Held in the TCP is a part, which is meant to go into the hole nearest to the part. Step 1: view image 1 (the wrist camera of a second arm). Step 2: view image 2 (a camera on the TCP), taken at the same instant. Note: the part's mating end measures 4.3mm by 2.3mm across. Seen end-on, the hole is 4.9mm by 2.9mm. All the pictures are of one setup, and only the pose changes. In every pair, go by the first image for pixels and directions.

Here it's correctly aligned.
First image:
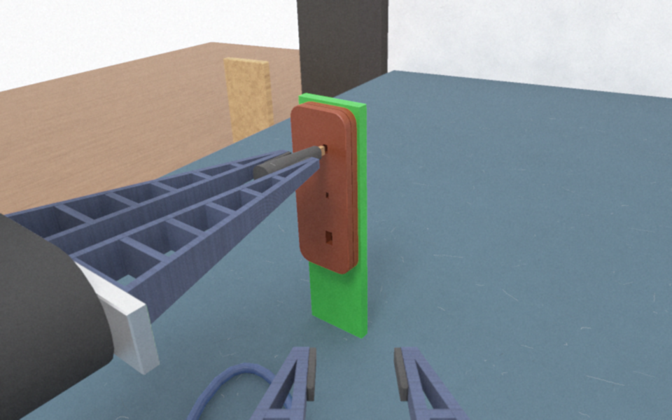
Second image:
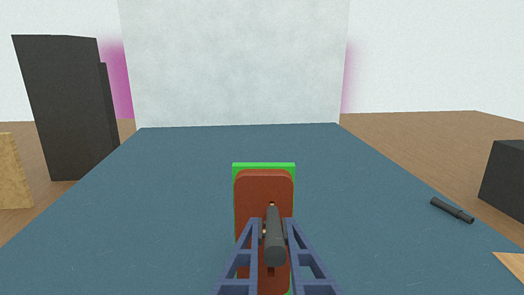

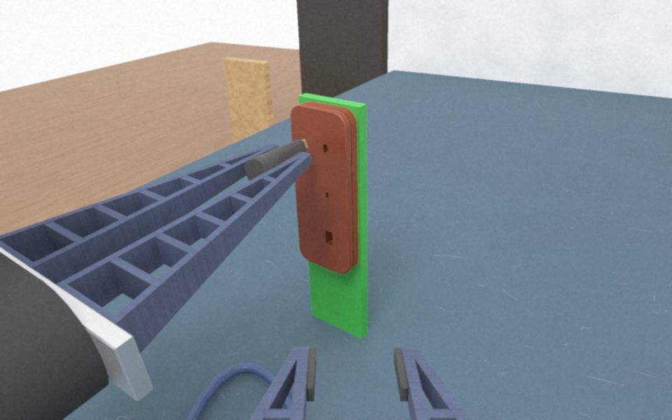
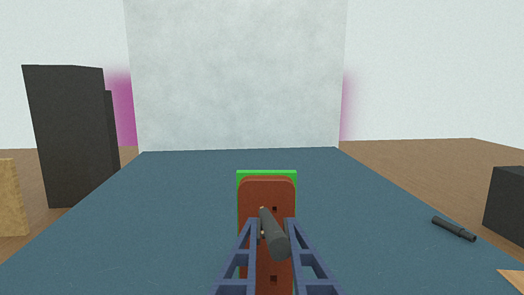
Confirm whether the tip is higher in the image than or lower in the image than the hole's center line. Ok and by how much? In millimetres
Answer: 6.8 mm higher
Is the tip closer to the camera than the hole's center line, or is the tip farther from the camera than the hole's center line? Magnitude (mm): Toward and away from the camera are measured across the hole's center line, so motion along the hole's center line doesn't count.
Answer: 5.2 mm farther
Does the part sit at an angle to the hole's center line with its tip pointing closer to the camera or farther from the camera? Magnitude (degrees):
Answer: 10 degrees farther
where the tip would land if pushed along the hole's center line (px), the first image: (313, 139)
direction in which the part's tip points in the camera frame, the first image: [0.46, -0.39, 0.80]

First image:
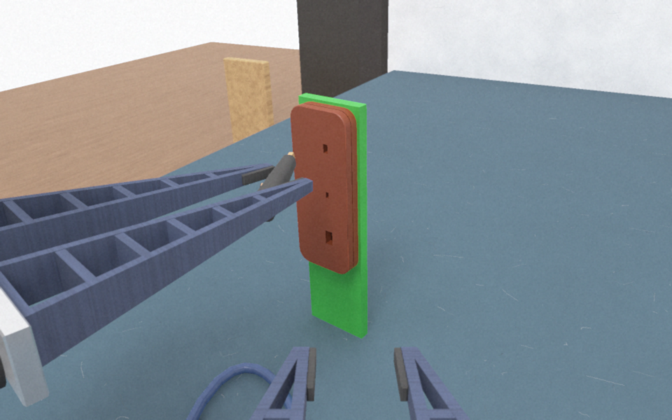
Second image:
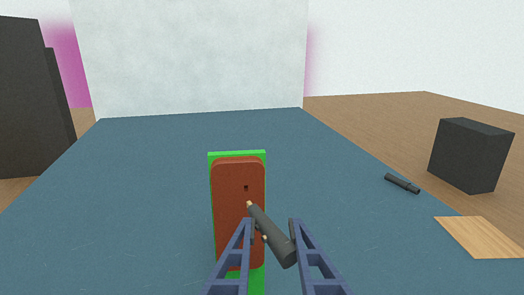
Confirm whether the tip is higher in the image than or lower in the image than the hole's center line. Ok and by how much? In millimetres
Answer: 3.7 mm higher
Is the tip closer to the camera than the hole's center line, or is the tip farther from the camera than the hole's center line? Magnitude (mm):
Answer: 1.5 mm closer
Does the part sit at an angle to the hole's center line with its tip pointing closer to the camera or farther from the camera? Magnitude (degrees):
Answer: 17 degrees farther
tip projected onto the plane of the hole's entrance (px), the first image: (324, 141)
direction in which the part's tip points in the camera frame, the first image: [0.23, -0.59, 0.77]

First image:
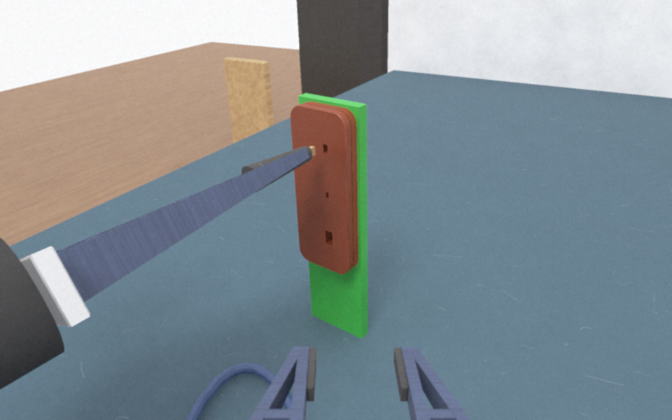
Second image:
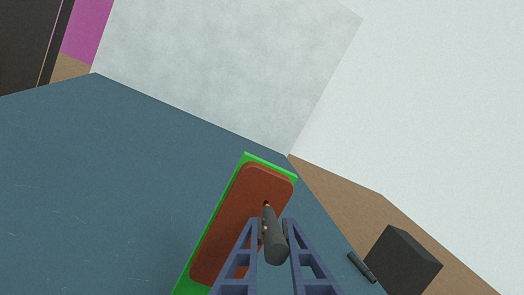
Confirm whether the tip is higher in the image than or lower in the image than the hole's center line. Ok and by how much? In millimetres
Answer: 1.9 mm higher
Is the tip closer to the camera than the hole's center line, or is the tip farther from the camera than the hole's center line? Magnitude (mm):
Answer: 0.2 mm farther
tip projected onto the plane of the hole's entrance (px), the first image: (323, 145)
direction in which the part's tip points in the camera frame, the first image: [0.61, -0.37, 0.70]
